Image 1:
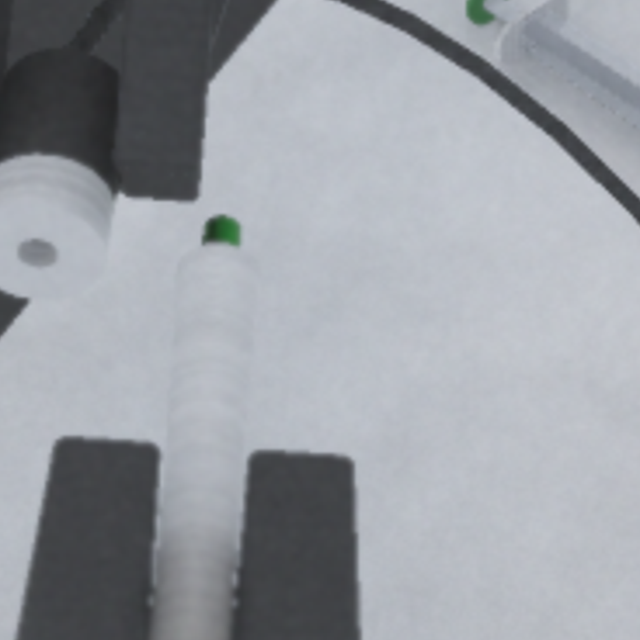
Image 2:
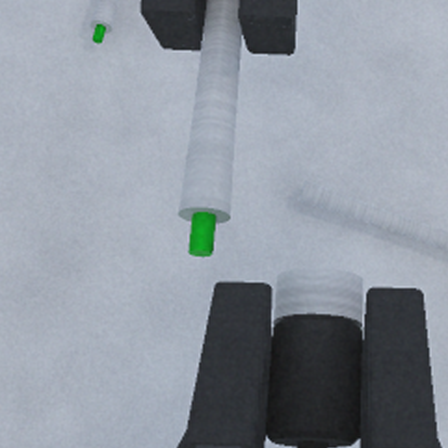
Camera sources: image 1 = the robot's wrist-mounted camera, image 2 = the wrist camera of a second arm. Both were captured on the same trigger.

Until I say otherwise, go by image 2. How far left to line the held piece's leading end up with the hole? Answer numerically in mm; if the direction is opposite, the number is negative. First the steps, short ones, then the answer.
Tip at [200, 253], hole at [319, 280]
Gap along the axis ≈ 1.4 mm
Pushed straight in, it lands at [199, 262]
Its miss has a component of 121.2 px left
Scale that way ≈ 6.65 px/mm
Offset = 121.2 / 6.65 = 18.2 mm
Answer: -18.2

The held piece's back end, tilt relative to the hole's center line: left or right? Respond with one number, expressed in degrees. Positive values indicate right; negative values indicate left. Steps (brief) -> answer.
Tip at [200, 253]
30 mm back along its center line: [218, 73]
If it were straight, that would be at [218, 74]
The difference has a component of 0.0 px left
At about 6.26 px/mm, that's 0.0 / 6.26 = 0.0 mm
Its back end leans asin(0.0 / 30) = 0° that way
Answer: 0

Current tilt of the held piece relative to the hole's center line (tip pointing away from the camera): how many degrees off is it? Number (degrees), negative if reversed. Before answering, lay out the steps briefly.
Tip at [200, 253]
30 mm back along its center line: [218, 73]
If it were straight, that would be at [218, 74]
The difference has a component of 0.9 px towards the camera
At about 2.86 px/mm, that's 0.9 / 2.86 = 0.3 mm
Its back end leans asin(0.3 / 30) = 1° that way, so its tip points away from the camera
Answer: 1

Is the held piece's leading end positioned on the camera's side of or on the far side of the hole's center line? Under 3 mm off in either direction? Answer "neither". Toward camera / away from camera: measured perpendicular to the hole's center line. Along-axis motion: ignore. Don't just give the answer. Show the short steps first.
Image 2: tip at [200, 253], hole at [319, 280]
Image 1: tip at [222, 227], hole at [37, 253]
Let g be the gap along the axis, d the offset away from image 2's camera, and s the offset to the right in image 2
s ≈ -18.2 mm
In image 2 it looks 3.2 mm out along the axis: 0.96 g - 0.27 d - 0.02 s = 3.2
In image 1 it looks -5.2 mm out along the axis: 0.74 g + 0.66 d + 0.13 s = -5.2
Solving: g = 1.3 mm, d = -5.8 mm
Answer: Camera's side

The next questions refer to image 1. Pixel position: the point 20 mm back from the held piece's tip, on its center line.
[209, 392]

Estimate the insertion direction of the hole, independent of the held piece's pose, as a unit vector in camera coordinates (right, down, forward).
[0.02, -0.66, 0.75]

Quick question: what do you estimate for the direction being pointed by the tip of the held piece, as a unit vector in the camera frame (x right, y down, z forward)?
[0.02, -0.65, 0.76]

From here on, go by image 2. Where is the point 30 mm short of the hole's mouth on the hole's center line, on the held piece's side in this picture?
[327, 106]

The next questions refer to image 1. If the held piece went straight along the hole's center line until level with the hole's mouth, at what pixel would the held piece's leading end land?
[223, 217]

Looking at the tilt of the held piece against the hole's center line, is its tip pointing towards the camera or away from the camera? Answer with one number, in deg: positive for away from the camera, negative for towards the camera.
1

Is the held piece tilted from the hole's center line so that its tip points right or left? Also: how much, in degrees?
0°

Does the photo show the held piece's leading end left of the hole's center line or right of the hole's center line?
Right

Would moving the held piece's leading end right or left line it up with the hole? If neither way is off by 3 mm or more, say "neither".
Left

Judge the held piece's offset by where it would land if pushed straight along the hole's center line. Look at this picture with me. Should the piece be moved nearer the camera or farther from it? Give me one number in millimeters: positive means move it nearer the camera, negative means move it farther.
-8.2 mm
